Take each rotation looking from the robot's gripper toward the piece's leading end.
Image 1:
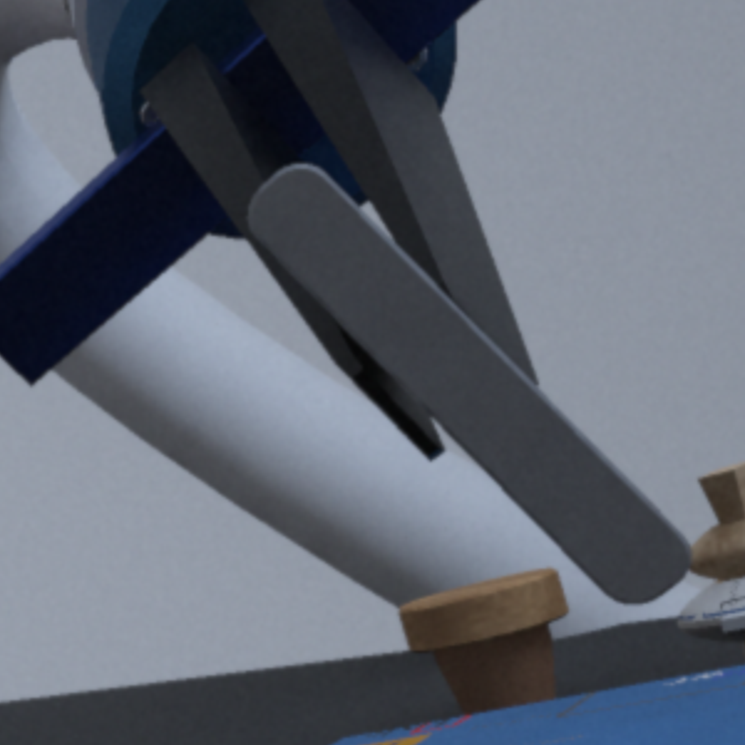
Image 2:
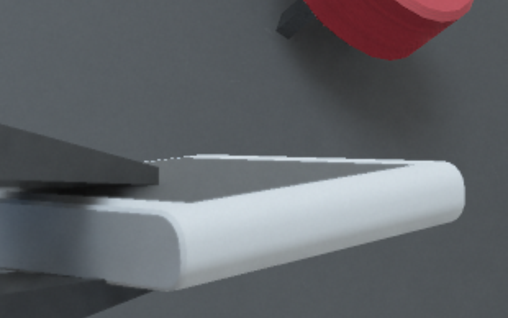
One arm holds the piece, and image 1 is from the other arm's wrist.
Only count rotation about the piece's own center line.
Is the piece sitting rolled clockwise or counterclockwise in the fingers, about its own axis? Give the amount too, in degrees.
Clockwise, 3 degrees

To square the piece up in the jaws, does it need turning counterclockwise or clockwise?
Counterclockwise
